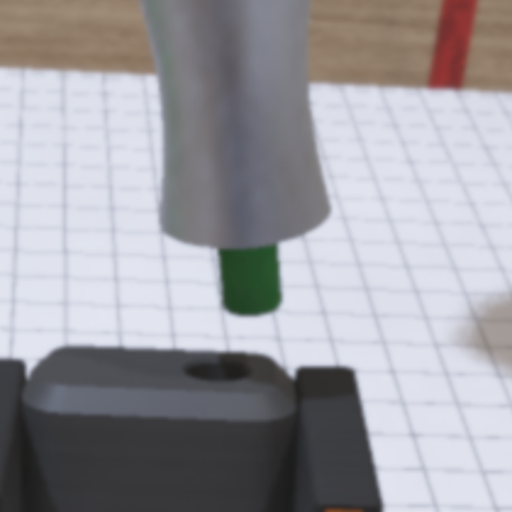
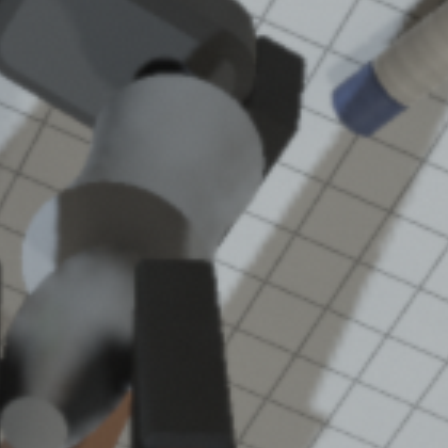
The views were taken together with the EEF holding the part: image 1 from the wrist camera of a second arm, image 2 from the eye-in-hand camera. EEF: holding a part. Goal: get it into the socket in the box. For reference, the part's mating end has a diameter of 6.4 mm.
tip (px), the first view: (252, 304)
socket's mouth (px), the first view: (217, 369)
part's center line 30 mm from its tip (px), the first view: (228, 28)
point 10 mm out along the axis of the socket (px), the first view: (221, 279)
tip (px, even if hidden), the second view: (196, 117)
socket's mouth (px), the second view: (165, 89)
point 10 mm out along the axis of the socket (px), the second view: (161, 120)
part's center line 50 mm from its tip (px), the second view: (79, 340)
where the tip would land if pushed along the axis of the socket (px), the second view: (198, 96)
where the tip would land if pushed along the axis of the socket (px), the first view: (249, 367)

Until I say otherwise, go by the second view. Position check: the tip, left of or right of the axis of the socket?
right

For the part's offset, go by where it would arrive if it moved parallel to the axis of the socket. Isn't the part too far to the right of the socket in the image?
Yes

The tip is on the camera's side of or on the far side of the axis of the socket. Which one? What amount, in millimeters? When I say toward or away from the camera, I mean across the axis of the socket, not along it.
far side, 0.5 mm

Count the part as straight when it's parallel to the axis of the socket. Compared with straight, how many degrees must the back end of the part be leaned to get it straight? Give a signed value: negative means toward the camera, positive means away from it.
-4.0°

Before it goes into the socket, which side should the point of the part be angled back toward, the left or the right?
It should be angled back toward the left.

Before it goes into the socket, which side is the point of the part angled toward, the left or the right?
It's angled toward the right.
